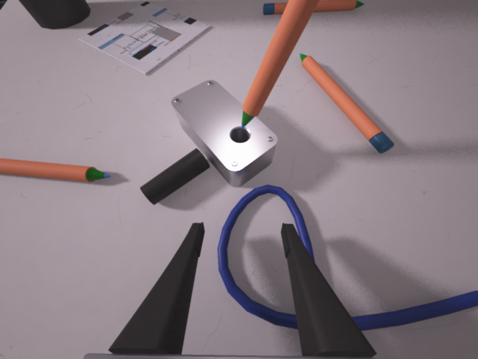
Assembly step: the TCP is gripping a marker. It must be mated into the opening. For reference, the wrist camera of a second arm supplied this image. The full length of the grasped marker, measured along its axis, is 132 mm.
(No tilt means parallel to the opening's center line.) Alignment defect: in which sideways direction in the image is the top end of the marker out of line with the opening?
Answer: Right
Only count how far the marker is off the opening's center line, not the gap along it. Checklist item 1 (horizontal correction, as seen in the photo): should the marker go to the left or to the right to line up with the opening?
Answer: Left
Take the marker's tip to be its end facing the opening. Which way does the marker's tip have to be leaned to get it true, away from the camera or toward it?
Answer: Away
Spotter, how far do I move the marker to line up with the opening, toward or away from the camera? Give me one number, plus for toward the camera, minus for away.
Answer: +3.2 mm
